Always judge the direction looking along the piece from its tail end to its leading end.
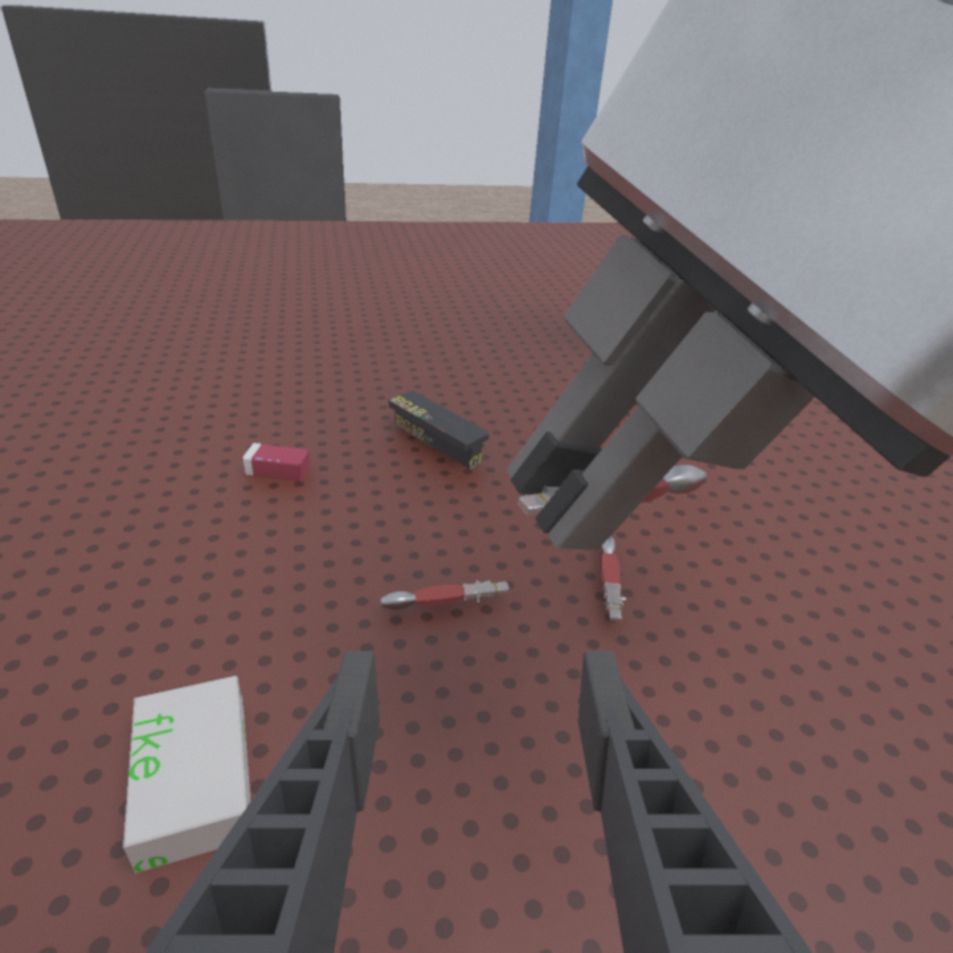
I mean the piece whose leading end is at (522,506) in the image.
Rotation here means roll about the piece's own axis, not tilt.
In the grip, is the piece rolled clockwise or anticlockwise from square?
clockwise
